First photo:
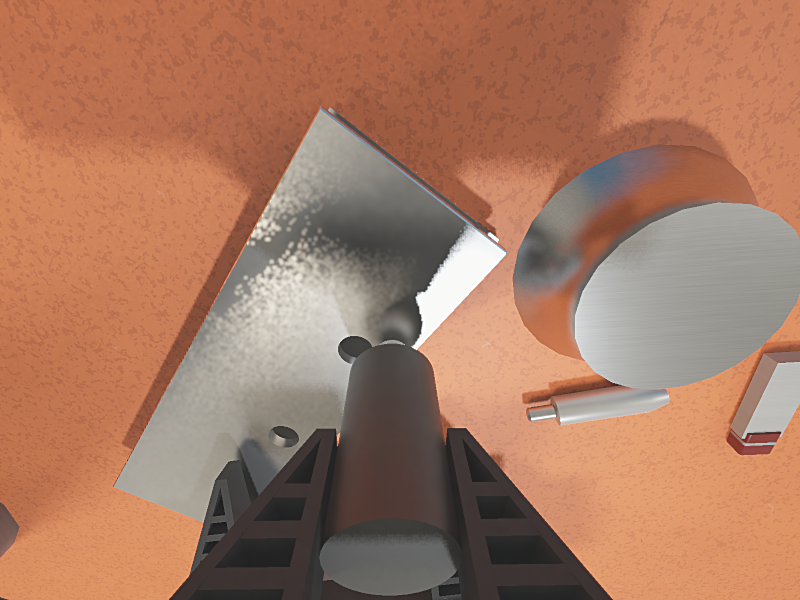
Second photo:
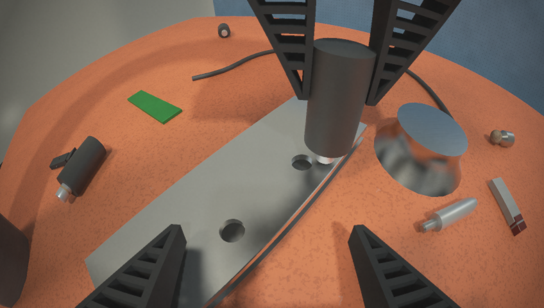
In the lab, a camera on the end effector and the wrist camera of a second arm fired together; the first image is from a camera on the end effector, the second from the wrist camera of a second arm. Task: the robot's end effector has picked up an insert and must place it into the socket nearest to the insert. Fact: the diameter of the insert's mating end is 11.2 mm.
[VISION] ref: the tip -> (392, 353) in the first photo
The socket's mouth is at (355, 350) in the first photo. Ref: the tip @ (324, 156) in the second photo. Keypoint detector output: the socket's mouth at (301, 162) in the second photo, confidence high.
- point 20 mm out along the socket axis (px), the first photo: (345, 393)
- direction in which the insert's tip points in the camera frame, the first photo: [-0.02, -0.47, 0.88]
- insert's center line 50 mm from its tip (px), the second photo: (341, 68)
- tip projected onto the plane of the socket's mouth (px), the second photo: (324, 160)
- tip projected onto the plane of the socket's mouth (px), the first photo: (392, 347)
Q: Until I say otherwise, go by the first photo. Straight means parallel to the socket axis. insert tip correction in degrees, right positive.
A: 3
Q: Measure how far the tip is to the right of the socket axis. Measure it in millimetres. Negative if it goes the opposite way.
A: 12
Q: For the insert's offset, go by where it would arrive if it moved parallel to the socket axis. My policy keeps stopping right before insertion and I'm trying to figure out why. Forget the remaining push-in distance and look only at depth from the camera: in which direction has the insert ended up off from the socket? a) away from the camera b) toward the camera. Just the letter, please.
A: b
